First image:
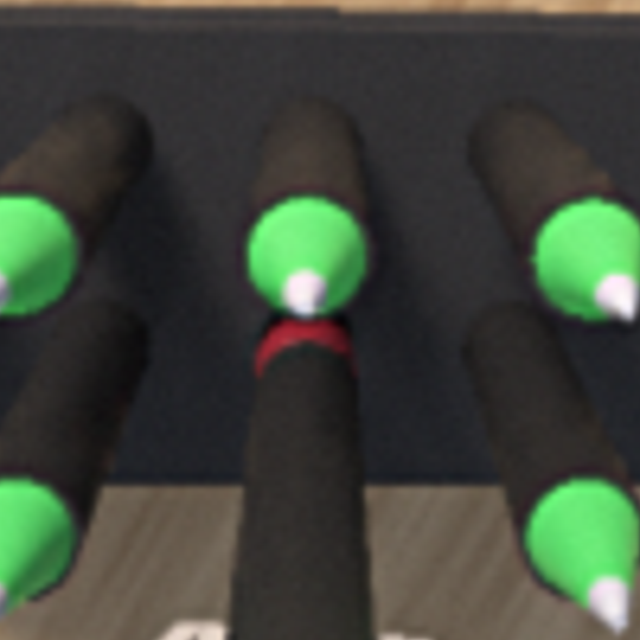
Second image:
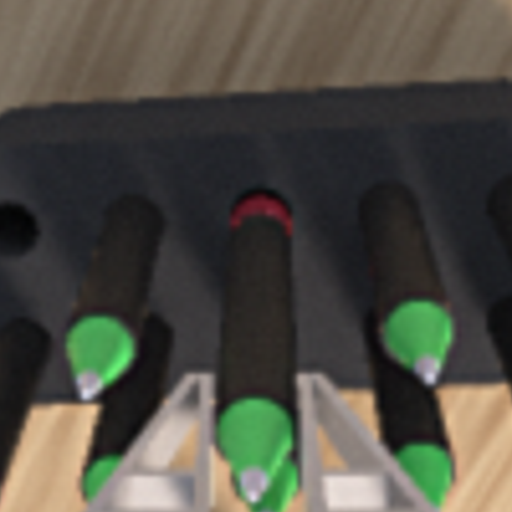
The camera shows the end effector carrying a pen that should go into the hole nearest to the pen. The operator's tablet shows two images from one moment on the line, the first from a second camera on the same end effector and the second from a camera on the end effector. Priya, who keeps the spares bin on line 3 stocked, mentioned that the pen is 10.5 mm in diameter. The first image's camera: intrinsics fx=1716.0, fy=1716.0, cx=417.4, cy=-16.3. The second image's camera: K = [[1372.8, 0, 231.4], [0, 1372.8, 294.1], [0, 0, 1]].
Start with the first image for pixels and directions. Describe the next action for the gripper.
It's lined up and straight, so guide it straight in.
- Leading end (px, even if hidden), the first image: (307, 363)
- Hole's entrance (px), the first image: (307, 348)
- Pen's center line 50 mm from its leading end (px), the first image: (302, 553)
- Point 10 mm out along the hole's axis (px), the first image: (307, 375)
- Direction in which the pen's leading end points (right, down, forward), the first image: [-0.06, -0.08, 1.00]
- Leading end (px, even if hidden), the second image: (260, 224)
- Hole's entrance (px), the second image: (260, 216)
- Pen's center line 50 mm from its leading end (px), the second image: (257, 340)
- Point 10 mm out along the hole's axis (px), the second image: (260, 236)
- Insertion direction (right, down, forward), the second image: [0.03, -0.38, 0.93]
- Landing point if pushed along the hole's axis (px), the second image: (261, 215)
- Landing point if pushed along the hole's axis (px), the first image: (307, 350)
